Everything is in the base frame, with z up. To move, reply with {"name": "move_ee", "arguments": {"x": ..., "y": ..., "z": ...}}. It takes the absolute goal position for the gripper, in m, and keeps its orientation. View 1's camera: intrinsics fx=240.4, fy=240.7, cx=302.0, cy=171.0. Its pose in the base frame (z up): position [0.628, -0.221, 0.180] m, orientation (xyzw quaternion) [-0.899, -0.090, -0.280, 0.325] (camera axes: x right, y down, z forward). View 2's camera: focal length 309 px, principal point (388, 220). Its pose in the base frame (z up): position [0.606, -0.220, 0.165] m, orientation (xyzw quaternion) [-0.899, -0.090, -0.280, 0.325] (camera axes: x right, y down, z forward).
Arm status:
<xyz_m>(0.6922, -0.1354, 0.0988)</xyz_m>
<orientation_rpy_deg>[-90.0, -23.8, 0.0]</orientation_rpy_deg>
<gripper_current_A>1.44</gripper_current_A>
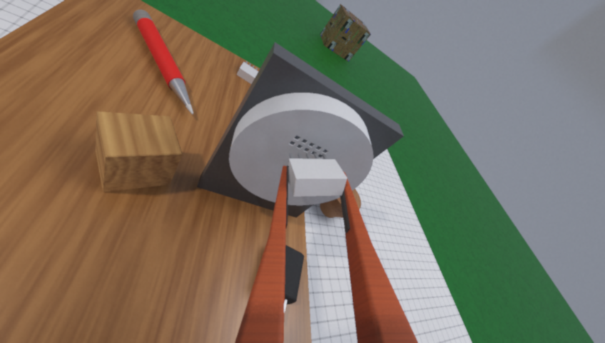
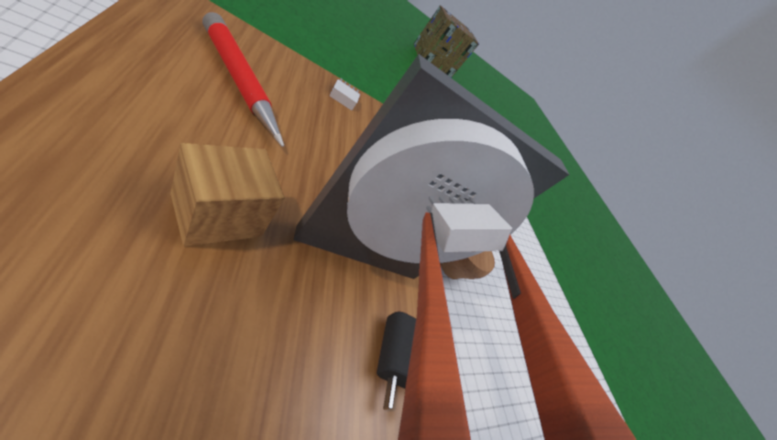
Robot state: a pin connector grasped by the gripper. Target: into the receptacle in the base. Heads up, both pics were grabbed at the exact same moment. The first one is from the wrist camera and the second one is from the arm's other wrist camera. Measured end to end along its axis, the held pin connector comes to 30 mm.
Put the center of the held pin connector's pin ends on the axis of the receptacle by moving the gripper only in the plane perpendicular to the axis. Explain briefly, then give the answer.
Now at (0.6922, -0.1354, 0.0988)
Move by (-0.0016, 0.0000, 0.0051)
x: 0.6922 - 0.0016 = 0.6906
y: -0.1354 + 0.0000 = -0.1354
z: 0.0988 + 0.0051 = 0.1039
Answer: {"name": "move_ee", "arguments": {"x": 0.6906, "y": -0.1354, "z": 0.1039}}
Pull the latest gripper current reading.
1.44 A
